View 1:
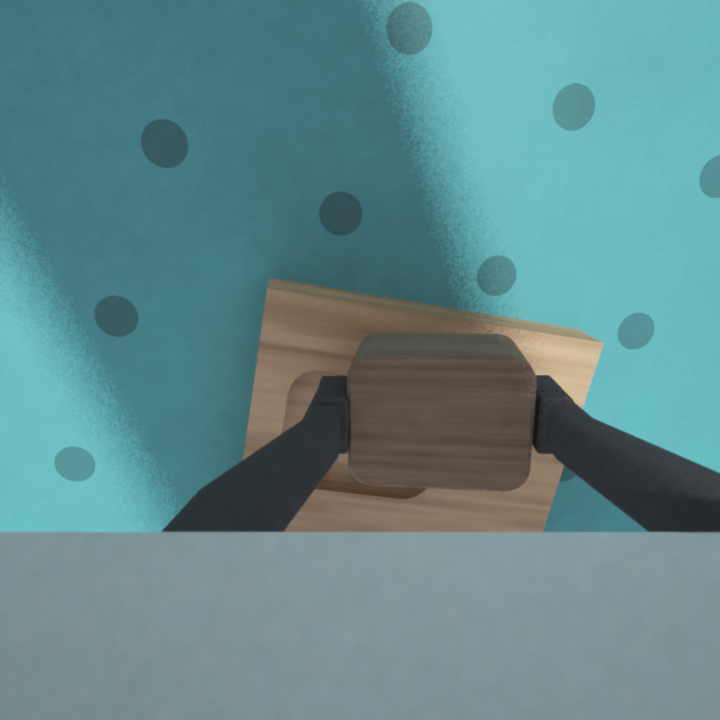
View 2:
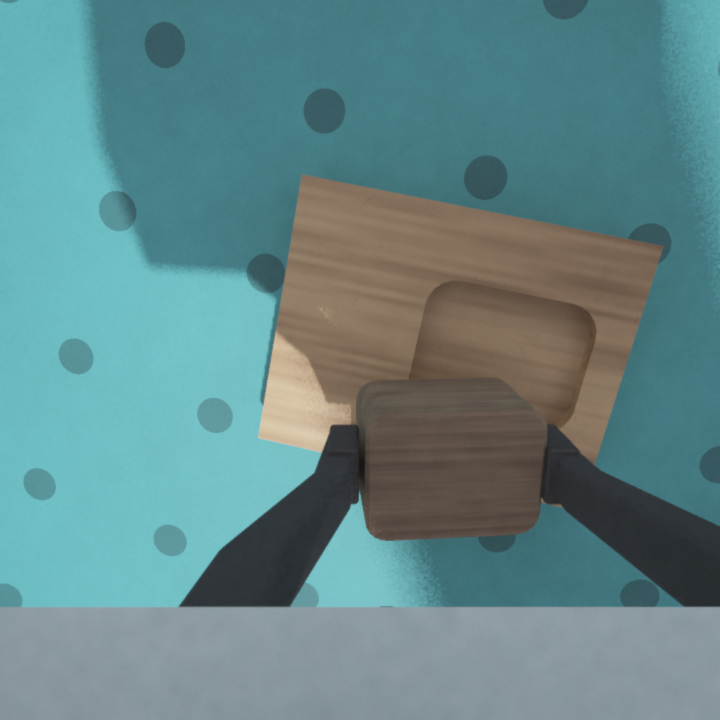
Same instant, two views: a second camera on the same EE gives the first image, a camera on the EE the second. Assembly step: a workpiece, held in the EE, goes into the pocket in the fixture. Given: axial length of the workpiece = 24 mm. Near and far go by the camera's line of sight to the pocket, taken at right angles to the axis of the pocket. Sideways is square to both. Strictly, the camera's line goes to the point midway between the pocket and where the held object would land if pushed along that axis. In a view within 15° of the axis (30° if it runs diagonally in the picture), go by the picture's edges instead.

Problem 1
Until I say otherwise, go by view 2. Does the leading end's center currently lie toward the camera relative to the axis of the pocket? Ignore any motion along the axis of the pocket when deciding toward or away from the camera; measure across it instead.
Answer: no
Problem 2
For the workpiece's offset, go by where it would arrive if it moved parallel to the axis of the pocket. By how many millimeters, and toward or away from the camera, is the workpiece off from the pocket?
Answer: 11.4 mm away from the camera.
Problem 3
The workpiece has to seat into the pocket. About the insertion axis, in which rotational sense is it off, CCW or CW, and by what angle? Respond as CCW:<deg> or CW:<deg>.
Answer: CCW:11
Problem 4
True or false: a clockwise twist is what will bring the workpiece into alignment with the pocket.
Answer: True
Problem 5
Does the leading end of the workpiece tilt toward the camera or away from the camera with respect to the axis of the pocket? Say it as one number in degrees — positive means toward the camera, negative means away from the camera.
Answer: +6
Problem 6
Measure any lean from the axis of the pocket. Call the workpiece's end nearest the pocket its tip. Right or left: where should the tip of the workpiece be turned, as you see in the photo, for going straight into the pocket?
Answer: right
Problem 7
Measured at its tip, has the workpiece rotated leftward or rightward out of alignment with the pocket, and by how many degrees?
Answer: Leftward, 10°
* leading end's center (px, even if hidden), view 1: (435, 390)
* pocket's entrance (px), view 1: (362, 437)
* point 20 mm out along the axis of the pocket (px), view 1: (371, 474)
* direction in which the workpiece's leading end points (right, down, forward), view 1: [0.10, -0.26, 0.96]
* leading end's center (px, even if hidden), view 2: (432, 433)
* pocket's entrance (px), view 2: (500, 358)
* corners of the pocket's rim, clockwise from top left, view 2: (431, 274), (604, 310), (565, 438), (403, 402)
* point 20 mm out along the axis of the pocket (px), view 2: (512, 377)
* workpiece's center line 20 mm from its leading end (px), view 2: (451, 469)
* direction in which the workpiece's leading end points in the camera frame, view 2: [-0.09, -0.26, 0.96]
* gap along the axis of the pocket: 11.2 mm
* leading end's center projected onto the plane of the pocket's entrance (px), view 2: (431, 419)
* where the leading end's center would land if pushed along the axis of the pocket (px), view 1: (426, 375)
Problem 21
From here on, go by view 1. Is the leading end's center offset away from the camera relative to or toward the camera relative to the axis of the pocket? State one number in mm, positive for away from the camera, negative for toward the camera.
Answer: -10.3
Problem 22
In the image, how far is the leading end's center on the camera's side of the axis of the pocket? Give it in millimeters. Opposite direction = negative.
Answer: +10.3
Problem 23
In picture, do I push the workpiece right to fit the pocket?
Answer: No
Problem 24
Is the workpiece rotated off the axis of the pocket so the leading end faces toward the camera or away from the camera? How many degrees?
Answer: away, 7 deg
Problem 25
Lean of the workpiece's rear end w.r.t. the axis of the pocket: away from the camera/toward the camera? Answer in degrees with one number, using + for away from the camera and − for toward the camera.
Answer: -7
